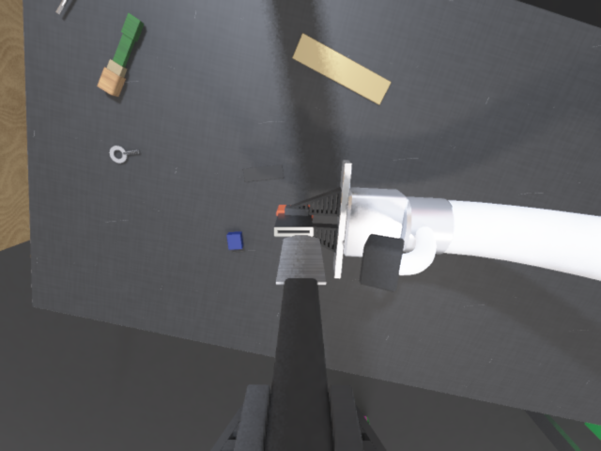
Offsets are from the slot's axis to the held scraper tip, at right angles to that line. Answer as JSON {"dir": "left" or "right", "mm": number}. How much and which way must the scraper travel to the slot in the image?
{"dir": "left", "mm": 6}
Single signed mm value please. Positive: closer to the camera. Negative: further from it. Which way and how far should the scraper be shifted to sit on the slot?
-6
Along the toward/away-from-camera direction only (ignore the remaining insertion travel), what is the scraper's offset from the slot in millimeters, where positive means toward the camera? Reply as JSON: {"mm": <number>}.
{"mm": 6}
